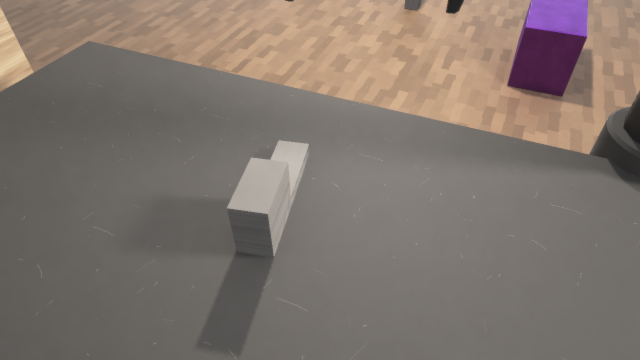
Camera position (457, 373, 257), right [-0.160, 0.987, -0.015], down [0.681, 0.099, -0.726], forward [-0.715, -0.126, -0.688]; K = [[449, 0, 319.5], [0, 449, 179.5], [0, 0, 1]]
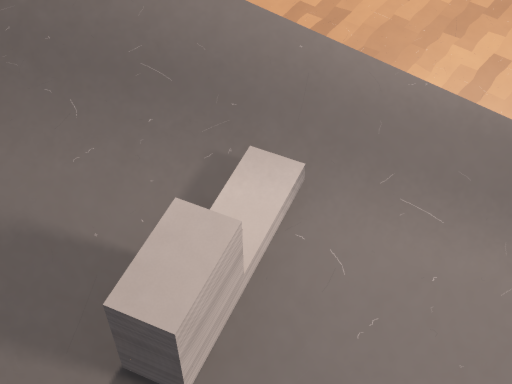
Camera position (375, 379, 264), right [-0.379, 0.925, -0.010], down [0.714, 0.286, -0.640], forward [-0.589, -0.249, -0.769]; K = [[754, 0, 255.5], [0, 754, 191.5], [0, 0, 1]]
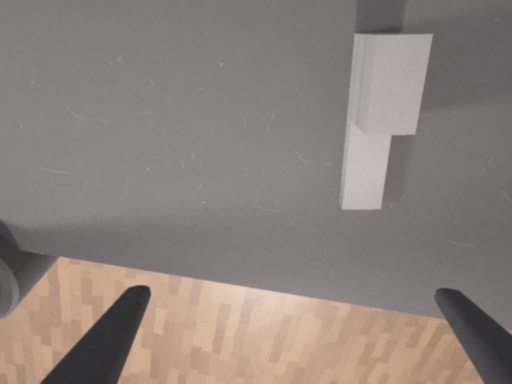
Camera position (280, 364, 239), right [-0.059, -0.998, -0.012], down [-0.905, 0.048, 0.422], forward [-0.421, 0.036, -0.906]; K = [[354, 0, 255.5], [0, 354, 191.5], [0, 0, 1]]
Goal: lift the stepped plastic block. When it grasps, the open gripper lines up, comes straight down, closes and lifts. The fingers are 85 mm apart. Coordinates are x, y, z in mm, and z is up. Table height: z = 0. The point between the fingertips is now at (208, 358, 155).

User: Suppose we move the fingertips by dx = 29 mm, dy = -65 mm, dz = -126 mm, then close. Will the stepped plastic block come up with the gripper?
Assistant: Yes.
